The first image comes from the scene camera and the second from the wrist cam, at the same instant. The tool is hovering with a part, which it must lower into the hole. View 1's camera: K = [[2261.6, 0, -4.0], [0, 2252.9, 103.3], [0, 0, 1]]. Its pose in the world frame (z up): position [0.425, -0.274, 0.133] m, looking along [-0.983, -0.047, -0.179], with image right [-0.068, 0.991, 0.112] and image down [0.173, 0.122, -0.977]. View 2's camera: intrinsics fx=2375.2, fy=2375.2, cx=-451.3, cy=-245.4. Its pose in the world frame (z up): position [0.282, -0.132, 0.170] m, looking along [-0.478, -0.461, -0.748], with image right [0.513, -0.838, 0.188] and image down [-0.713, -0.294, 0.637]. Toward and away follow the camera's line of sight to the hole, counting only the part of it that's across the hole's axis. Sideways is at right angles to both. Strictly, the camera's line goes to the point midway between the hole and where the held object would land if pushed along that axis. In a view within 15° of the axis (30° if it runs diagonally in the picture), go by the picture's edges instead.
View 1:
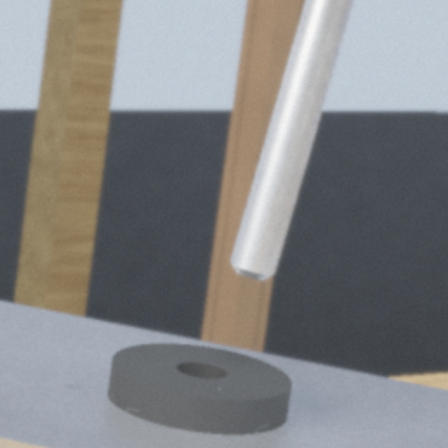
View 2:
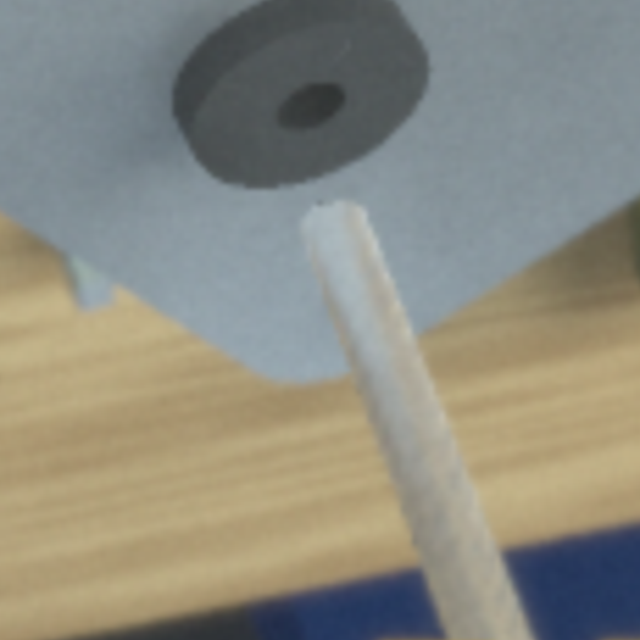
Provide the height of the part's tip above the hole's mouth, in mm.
9.9 mm
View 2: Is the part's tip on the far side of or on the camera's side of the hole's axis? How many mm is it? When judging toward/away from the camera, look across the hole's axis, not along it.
camera's side, 2.6 mm
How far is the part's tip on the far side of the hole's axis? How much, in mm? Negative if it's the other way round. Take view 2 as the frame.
-2.6
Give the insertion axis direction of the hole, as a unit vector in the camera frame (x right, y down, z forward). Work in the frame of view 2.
[-0.19, -0.64, 0.75]
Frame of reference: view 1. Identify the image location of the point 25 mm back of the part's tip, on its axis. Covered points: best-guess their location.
[322, 28]
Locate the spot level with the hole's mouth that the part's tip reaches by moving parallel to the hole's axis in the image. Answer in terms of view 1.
[236, 372]
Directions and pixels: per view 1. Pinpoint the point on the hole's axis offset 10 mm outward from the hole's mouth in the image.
[214, 271]
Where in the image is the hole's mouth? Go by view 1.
[201, 370]
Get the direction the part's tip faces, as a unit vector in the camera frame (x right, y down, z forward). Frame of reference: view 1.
[-0.26, 0.96, 0.13]
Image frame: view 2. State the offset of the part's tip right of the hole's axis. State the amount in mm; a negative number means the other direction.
-2.4
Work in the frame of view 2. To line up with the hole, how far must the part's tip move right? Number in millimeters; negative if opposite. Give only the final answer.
2.4
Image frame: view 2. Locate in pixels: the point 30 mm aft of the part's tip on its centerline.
[483, 622]
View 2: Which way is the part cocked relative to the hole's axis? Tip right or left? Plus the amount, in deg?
right, 7 degrees
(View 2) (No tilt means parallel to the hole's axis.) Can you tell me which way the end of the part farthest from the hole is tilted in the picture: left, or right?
Left
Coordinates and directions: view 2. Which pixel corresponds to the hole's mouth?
[310, 106]
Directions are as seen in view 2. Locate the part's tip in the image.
[329, 213]
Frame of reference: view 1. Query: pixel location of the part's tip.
[250, 275]
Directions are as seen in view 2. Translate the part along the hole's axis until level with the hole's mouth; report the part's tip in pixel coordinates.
[267, 103]
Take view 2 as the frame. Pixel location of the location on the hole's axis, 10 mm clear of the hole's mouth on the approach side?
[374, 217]
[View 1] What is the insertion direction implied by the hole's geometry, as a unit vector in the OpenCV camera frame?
[-0.11, 0.98, 0.18]
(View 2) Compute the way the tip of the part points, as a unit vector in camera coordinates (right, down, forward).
[-0.04, -0.62, 0.78]
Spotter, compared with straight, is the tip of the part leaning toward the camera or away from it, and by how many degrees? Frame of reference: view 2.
Away from the camera, 6°
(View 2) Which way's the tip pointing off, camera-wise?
Away from the camera.
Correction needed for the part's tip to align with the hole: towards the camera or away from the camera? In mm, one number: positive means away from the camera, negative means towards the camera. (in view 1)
-1.1
